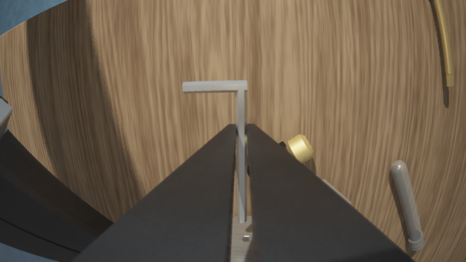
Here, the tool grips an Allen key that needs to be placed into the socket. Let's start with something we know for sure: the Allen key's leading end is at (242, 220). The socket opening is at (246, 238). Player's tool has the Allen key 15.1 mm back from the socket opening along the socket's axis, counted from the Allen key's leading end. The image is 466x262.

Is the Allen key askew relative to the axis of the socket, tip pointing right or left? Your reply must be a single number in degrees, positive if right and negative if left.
1
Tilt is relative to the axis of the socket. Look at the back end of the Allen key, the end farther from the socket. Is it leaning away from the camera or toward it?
Toward it
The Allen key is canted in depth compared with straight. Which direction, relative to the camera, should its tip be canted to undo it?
Toward the camera
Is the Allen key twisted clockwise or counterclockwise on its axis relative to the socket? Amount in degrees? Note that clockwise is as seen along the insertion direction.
Unclear from this view: probably between 29 degrees clockwise and 12 degrees counterclockwise. A closer look or another angle would help.
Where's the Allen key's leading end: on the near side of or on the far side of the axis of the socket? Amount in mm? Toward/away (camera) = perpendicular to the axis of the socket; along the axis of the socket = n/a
0.5 mm to the far side
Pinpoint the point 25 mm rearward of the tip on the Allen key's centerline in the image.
(241, 188)
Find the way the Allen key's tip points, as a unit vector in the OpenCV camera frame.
[0.02, 0.95, 0.31]
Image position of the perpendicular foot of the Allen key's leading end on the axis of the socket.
(246, 221)
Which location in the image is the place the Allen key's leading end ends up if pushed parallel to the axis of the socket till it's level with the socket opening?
(241, 238)
